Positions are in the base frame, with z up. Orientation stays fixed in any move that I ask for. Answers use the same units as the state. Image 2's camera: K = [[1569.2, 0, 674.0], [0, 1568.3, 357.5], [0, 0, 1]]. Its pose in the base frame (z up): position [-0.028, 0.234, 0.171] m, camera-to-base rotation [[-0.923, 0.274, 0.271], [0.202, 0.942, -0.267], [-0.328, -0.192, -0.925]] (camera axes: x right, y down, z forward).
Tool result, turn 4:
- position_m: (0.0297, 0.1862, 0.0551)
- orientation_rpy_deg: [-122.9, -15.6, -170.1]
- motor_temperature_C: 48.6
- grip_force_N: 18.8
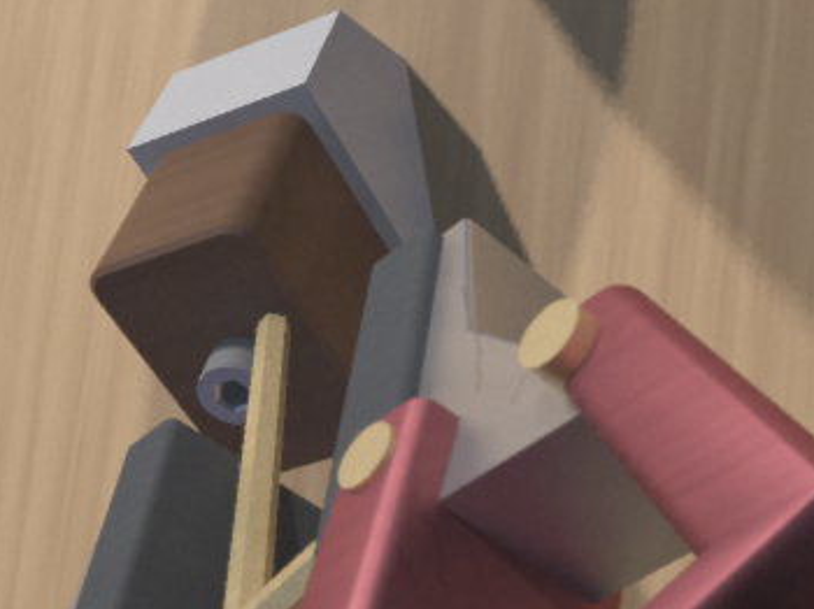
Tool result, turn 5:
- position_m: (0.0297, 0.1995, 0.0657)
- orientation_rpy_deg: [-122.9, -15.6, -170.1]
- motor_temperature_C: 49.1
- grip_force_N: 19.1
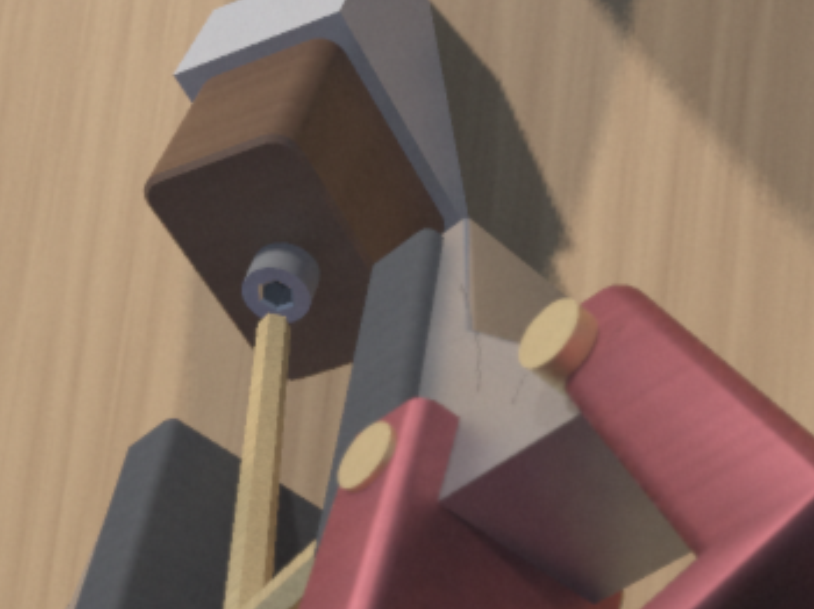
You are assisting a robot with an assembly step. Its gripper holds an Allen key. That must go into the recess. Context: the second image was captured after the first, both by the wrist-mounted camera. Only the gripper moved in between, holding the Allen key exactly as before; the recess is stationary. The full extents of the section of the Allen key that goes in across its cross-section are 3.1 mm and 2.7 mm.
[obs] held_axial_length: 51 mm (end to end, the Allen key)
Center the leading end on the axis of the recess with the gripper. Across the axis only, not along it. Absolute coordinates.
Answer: (0.0385, 0.2035, 0.0607)

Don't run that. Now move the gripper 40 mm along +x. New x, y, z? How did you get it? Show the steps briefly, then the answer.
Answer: Now at (0.0297, 0.1995, 0.0657)
Move by (0.0400, 0.0000, 0.0000)
x: 0.0297 + 0.0400 = 0.0697
y: 0.1995 + 0.0000 = 0.1995
z: 0.0657 + 0.0000 = 0.0657
Final answer: (0.0697, 0.1995, 0.0657)
